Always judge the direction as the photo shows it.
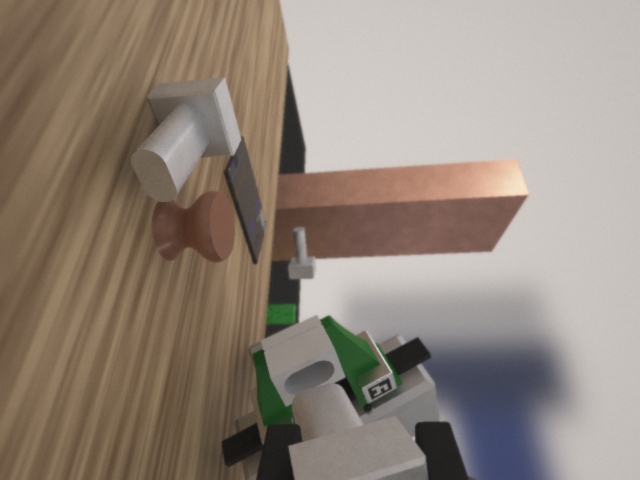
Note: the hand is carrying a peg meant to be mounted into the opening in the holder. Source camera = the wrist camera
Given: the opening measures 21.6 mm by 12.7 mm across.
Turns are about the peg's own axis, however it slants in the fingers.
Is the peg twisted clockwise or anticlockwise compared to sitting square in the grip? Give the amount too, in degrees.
5.0° anticlockwise

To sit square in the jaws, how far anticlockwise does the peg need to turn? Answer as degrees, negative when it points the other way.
-5.0
